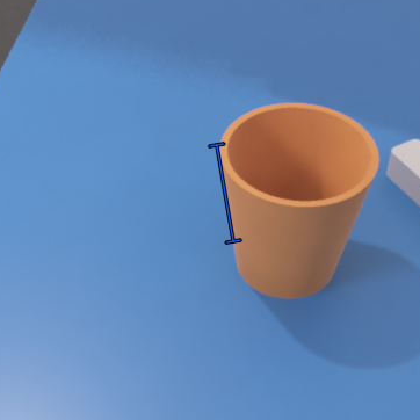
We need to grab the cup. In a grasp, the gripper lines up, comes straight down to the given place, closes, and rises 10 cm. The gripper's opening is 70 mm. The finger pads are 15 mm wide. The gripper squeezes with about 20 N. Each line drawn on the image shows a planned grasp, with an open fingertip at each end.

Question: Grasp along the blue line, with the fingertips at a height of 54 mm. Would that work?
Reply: No
